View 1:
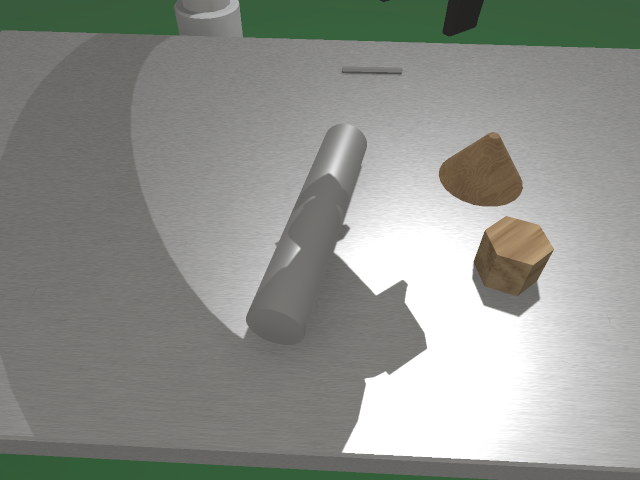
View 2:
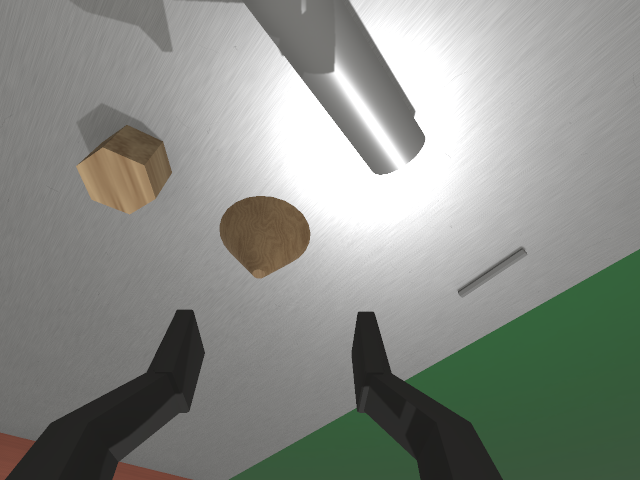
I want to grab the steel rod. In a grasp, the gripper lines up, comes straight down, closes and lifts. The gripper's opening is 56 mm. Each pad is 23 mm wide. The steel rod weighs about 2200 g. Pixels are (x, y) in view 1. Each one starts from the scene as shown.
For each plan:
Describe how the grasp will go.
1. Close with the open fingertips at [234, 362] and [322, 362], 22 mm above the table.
The fingers miss it, and close on air.
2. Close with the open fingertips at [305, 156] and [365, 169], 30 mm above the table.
It slips out of the fingers as they lift.
